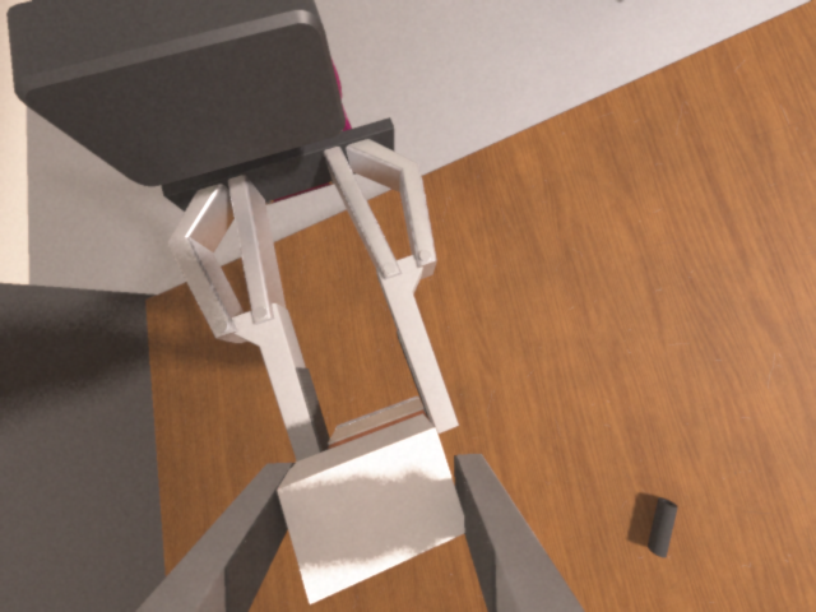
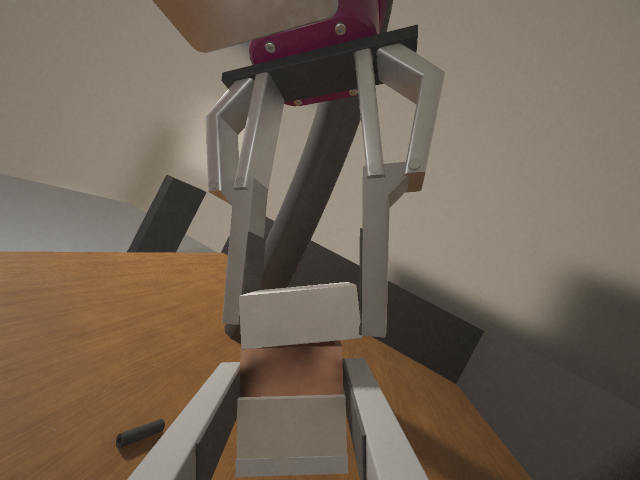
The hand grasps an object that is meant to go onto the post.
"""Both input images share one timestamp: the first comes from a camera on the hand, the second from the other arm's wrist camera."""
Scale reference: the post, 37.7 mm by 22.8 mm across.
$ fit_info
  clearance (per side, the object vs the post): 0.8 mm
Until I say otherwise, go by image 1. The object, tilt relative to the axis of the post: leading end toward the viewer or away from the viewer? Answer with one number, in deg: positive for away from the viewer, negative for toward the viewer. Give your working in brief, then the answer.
Leading end at (373, 481)
10 mm back along its center line: (374, 495)
If it were straight, that would be at (372, 495)
The difference has a component of 0.6 px toward the viewer
At about 3.63 px/mm, that's 0.6 / 3.63 = 0.2 mm
Its rear end leans asin(0.2 / 10) = 1° that way, so its leading end points away from the viewer
=> 1
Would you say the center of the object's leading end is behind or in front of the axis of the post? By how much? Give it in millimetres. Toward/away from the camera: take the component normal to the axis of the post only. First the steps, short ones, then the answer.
Image 1: leading end at (373, 481), post at (386, 473)
Image 2: leading end at (304, 334), post at (294, 339)
Let g be the gap along the axis, d the offset away from image 1's camera, and s the offset to the right in image 1
s ≈ -4.1 mm
In image 1 it looks 2.0 mm out along the axis: 0.36 g + 0.93 d + 0.04 s = 2.0
In image 2 it looks 1.7 mm out along the axis: 0.97 g + 0.23 d + 0.11 s = 1.7
Solving: g = 1.8 mm, d = 1.6 mm
=> Behind, 1.6 mm
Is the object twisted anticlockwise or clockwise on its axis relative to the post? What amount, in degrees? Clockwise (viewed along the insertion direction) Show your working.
Across its leading end, its midline runs from (306, 508) to (436, 455)
Matched to the post, that would run from (306, 509) to (436, 454)
So it's rolled about 1° clockwise
=> Clockwise, 1 deg
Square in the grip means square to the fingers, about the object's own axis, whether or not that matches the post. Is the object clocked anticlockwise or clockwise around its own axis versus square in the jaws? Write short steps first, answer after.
Across its leading end, its midline runs from (306, 508) to (436, 455)
Square in the fingers, that would run from (303, 487) to (439, 474)
So it's rolled about 17° anticlockwise
=> Anticlockwise
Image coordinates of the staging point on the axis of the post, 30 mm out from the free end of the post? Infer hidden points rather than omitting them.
(386, 525)
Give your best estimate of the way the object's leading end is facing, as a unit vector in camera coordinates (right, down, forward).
[-0.14, 0.12, 0.98]
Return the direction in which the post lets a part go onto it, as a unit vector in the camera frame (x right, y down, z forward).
[-0.07, 0.11, 0.99]
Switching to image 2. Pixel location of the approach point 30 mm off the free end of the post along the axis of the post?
(293, 266)
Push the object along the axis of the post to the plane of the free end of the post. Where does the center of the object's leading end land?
(304, 338)
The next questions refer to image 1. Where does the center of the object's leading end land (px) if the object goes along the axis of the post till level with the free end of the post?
(373, 478)
